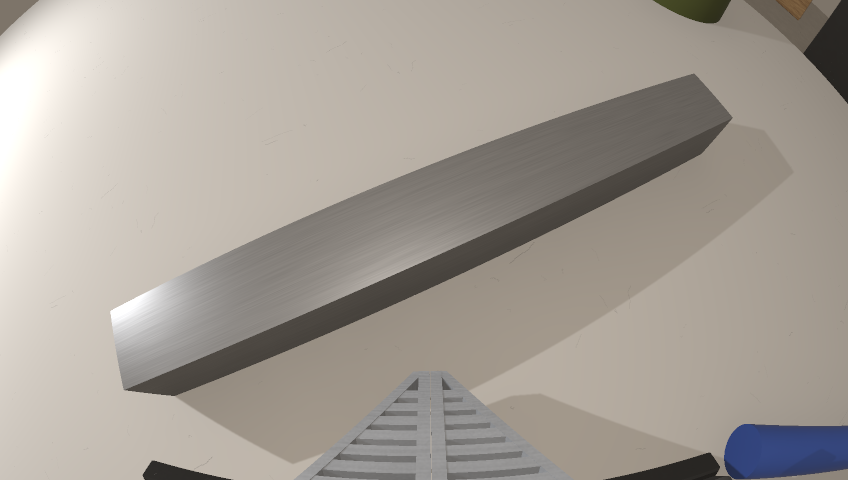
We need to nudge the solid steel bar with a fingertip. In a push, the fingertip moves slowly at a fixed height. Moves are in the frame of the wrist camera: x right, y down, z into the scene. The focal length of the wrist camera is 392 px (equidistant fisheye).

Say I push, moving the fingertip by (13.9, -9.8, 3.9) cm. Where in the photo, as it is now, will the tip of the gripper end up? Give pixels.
(705, 133)

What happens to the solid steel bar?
It slides along with almost no turn.

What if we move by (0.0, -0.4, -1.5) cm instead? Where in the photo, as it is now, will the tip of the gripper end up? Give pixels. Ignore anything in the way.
(431, 386)
